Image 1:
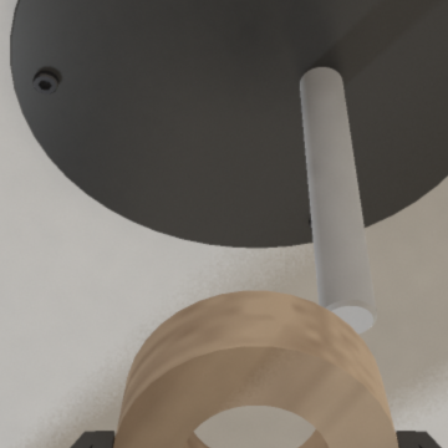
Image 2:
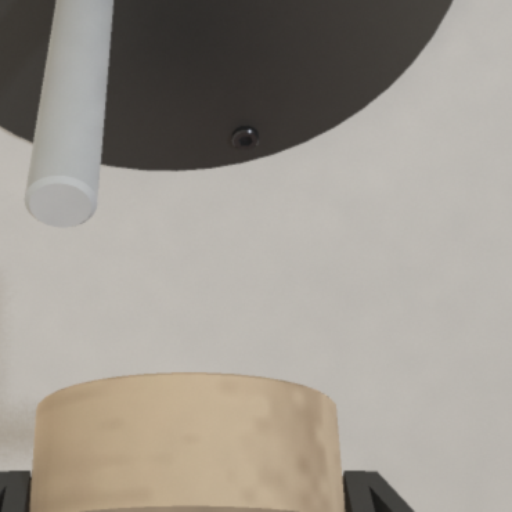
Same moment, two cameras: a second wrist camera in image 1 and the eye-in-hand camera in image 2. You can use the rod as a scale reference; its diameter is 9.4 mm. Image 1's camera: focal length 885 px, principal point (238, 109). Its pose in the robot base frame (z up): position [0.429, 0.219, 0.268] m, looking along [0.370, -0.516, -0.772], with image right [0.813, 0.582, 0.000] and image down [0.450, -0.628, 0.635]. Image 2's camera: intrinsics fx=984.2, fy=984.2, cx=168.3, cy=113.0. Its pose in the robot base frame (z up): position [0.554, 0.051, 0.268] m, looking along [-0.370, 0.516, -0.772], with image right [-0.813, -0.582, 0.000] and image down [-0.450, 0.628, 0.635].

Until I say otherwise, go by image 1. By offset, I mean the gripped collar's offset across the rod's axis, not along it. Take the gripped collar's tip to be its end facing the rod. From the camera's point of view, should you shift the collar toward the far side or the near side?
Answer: The far side
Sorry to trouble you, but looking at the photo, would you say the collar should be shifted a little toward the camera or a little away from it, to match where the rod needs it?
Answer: away
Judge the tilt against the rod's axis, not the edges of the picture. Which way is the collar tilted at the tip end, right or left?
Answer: Left
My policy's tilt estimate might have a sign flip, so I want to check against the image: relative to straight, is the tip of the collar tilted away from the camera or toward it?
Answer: The tip is tilted away from the camera.
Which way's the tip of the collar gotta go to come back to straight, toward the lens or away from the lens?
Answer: Toward
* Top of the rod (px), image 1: (348, 321)
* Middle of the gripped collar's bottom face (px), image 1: (254, 403)
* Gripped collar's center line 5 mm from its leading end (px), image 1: (254, 427)
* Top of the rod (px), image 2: (60, 205)
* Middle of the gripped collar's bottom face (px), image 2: (186, 410)
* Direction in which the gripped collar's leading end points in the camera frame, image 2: [0.00, -0.87, 0.49]
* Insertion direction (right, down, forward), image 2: [0.00, -0.64, 0.77]
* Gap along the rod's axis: 22.6 mm
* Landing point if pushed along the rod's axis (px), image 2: (183, 267)
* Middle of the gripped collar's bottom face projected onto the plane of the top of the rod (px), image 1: (252, 274)
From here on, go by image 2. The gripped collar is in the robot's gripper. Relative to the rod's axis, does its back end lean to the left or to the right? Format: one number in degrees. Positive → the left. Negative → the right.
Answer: -1.3
